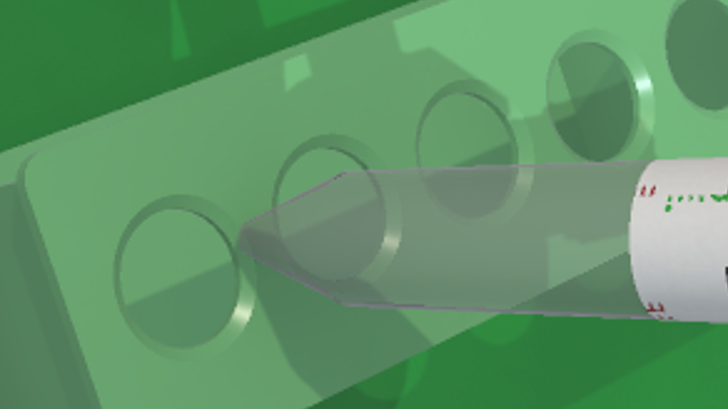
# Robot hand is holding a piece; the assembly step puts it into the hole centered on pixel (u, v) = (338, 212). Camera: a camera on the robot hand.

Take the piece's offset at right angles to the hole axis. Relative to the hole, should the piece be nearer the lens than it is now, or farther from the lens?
Farther
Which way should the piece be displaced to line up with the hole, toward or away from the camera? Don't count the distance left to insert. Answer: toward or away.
away
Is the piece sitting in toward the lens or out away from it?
in
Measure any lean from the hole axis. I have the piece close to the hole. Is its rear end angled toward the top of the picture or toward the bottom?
Bottom
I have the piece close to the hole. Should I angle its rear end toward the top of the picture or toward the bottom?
Top
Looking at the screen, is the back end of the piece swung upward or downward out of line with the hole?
downward
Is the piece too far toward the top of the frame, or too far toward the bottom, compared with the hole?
Too far toward the bottom
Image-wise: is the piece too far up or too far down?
Too far down
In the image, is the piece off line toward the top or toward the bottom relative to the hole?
Toward the bottom
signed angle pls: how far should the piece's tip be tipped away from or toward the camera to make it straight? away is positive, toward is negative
+20°
